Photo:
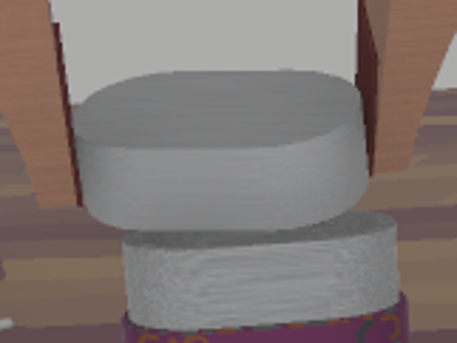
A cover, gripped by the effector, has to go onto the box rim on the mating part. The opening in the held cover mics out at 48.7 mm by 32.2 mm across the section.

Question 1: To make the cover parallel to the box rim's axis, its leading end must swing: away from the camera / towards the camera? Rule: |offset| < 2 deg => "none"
Towards
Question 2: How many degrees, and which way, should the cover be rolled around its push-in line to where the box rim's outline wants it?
18° counterclockwise.
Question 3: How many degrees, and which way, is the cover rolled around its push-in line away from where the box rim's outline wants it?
18° clockwise.
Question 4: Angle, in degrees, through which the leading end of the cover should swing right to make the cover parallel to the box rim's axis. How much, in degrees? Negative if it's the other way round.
-3
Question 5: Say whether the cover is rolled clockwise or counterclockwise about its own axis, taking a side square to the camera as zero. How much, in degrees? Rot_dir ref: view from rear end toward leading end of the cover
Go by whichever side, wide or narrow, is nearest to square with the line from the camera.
Clockwise, 17 deg
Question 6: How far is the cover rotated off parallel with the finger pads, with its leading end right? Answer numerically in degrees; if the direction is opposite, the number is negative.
+3
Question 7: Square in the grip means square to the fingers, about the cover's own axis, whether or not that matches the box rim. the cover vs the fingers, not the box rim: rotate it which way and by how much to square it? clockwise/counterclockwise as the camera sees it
counterclockwise, 20°
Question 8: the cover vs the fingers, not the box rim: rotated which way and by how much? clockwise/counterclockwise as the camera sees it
clockwise, 20°
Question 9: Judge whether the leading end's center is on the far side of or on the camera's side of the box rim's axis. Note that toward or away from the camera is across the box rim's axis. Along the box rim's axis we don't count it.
Far side
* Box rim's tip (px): [260, 228]
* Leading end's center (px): [229, 189]
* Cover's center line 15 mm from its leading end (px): [217, 113]
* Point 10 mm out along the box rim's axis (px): [255, 172]
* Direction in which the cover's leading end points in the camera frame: [0.03, 0.86, 0.51]
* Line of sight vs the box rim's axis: 80 deg
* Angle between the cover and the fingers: 25 deg
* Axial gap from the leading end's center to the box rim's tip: 5.3 mm
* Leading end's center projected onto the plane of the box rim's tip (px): [231, 218]
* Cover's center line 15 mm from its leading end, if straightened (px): [222, 106]
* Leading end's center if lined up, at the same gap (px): [257, 199]
